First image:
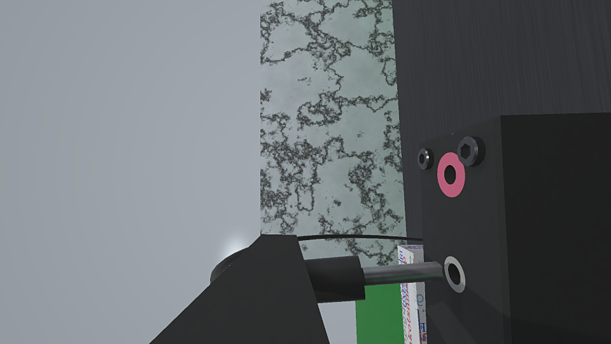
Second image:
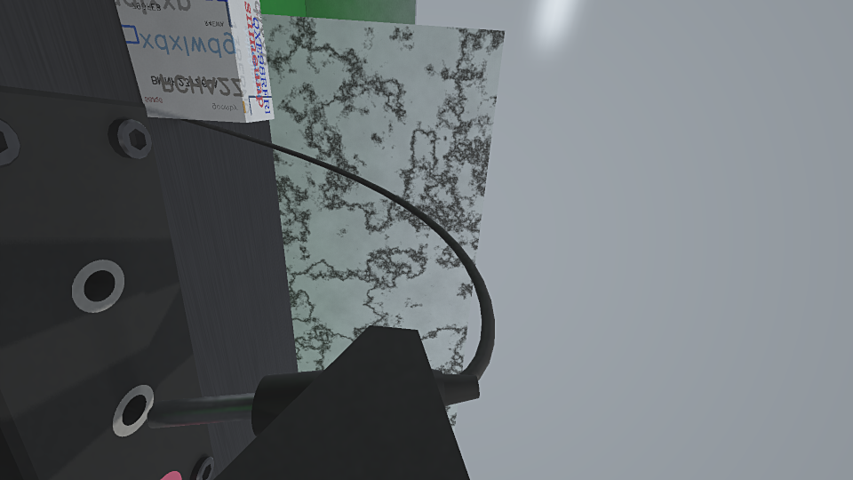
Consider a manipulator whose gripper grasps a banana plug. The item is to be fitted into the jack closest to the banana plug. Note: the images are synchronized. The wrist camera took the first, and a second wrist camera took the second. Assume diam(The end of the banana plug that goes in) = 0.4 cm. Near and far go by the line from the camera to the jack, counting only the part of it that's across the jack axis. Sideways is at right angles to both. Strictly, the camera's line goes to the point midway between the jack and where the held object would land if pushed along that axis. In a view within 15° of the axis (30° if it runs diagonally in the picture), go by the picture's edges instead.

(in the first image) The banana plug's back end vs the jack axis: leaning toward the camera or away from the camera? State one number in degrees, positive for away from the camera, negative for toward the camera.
5
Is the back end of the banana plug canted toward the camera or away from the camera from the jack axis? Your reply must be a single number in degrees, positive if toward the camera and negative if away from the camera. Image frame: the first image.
-5
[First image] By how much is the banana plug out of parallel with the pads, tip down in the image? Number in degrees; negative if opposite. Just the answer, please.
-9
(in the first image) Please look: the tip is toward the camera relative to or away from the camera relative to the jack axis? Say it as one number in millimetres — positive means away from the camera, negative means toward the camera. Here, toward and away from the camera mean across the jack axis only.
-0.4
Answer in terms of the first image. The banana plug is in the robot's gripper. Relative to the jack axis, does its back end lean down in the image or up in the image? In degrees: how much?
Down, 4 deg
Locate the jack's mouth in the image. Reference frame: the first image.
(454, 273)
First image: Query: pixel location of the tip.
(441, 270)
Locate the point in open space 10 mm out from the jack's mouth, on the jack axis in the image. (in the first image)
(409, 274)
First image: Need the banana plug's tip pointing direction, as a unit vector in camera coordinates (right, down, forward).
[0.99, -0.12, -0.08]
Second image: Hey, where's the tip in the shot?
(153, 414)
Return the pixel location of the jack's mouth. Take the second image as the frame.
(134, 409)
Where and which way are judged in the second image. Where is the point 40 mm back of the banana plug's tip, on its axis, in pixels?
(396, 393)
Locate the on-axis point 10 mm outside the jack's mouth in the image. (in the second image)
(196, 411)
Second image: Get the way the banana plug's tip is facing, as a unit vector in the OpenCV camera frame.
[-1.00, 0.06, -0.06]
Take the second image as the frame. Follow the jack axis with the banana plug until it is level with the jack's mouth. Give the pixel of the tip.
(134, 414)
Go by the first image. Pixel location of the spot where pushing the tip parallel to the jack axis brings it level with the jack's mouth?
(454, 270)
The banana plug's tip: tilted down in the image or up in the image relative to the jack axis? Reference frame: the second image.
Down
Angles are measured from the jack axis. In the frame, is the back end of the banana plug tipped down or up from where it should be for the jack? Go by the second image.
up
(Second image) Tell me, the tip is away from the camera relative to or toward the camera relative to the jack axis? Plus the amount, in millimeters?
Away, 0.5 mm
